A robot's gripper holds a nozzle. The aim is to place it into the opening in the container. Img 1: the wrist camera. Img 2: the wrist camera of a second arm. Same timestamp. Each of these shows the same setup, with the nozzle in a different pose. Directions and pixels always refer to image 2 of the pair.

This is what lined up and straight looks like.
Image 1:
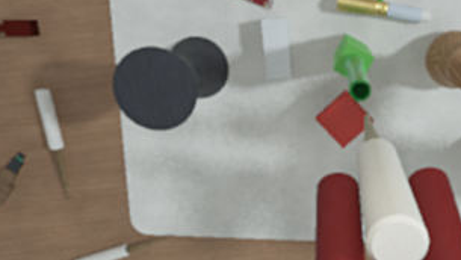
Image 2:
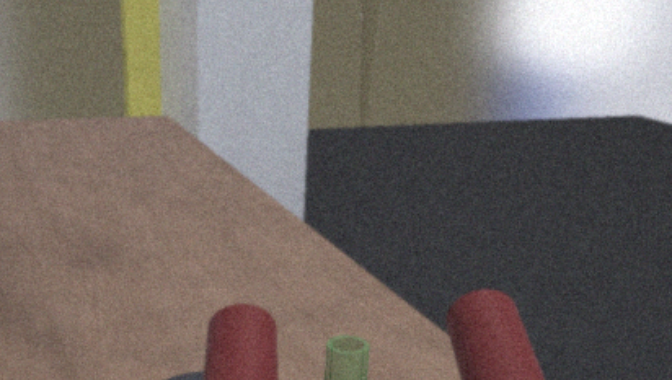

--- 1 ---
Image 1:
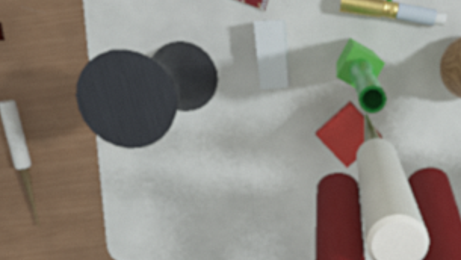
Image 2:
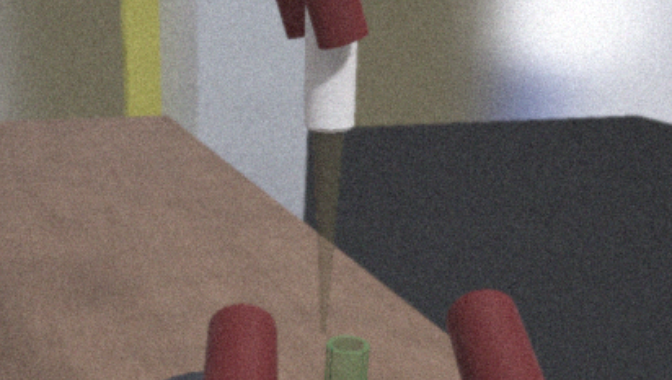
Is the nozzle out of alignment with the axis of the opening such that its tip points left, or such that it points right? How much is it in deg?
Right, 2°

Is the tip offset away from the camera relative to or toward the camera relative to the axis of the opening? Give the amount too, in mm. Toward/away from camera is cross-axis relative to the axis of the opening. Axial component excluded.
Away, 0.4 mm

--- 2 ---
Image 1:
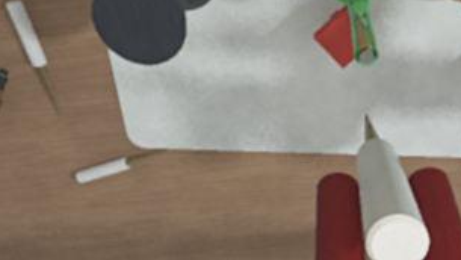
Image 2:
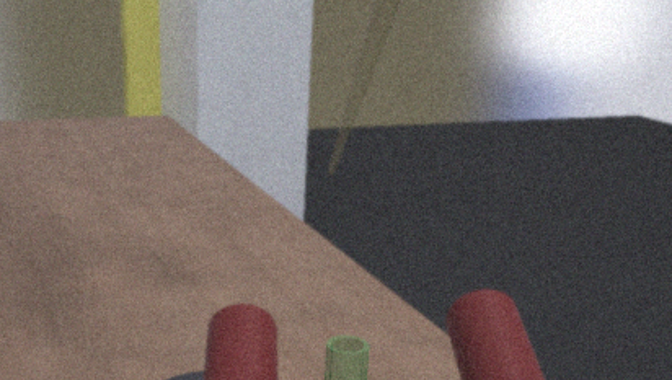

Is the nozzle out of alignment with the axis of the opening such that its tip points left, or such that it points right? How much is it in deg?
Left, 15°

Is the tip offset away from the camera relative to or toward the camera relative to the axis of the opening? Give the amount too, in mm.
Away, 0.2 mm
